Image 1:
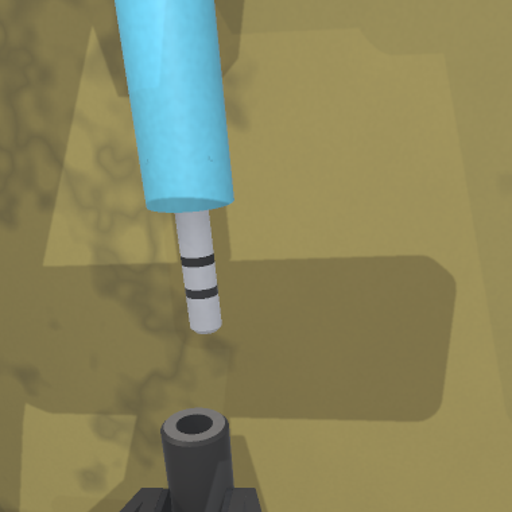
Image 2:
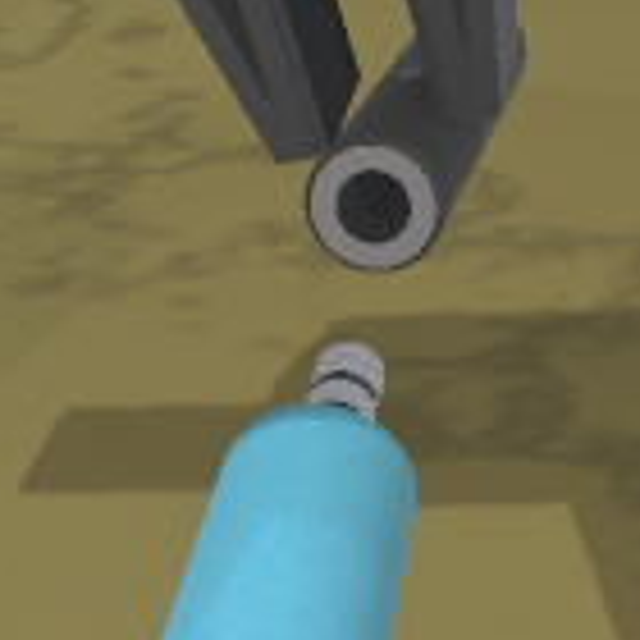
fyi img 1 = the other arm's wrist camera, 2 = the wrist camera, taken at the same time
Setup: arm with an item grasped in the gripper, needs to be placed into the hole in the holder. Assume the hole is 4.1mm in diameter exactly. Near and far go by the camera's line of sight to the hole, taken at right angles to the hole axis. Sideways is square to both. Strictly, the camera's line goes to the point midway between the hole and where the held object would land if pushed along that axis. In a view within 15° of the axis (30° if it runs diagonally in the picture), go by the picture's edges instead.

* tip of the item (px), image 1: (206, 330)
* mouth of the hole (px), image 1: (194, 424)
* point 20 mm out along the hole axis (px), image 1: (175, 252)
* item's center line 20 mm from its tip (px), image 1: (182, 142)
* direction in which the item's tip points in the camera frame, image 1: [0.05, 0.89, 0.45]
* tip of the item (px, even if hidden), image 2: (351, 369)
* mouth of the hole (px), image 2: (373, 207)
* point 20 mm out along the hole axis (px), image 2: (299, 323)
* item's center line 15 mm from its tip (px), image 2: (316, 502)
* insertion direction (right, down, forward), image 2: [0.07, -0.34, 0.94]
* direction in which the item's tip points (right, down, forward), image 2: [0.00, -0.42, 0.91]
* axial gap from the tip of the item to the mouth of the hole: 8.7 mm
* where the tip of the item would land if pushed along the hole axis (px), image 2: (380, 316)
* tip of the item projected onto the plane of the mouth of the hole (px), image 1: (212, 396)
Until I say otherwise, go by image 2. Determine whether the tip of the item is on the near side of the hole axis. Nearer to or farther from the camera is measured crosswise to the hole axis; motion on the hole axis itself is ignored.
no
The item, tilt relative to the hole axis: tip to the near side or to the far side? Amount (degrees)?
2 deg to the near side
